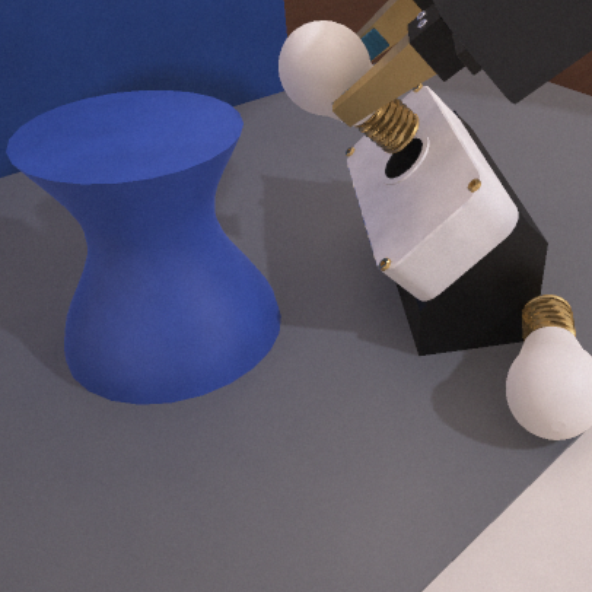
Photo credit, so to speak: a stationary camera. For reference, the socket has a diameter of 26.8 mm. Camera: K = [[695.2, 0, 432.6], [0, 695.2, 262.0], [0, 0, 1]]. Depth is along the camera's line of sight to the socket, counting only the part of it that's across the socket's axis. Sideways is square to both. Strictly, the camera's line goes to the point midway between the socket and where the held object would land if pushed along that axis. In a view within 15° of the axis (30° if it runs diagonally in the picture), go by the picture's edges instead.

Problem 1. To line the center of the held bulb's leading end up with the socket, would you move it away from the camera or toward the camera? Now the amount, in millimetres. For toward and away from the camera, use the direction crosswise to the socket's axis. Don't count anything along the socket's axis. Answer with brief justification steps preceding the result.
Leading end at (402, 134), socket at (403, 158)
Gap along the axis ≈ 10.0 mm
Pushed straight in, it lands at (414, 146)
Its miss has a component of 0.7 px toward the camera
Scale that way ≈ 0.85 px/mm
Offset = 0.7 / 0.85 = 0.8 mm
=> away, 0.8 mm
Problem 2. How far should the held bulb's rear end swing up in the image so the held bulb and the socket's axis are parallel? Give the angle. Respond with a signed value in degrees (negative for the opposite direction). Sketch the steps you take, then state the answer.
Leading end at (402, 134)
50 mm back along its center line: (331, 74)
If it were straight, that would be at (333, 69)
The difference has a component of 5.3 px down in the image
At about 2.08 px/mm, that's 5.3 / 2.08 = 2.5 mm
Its rear end leans asin(2.5 / 50) = 3° that way, so its leading end points up in the image
=> 3
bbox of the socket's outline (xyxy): [385, 138, 422, 178]
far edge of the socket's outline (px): (395, 150)
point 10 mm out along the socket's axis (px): (390, 146)
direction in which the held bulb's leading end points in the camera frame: [0.66, 0.47, 0.58]
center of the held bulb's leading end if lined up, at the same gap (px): (390, 146)
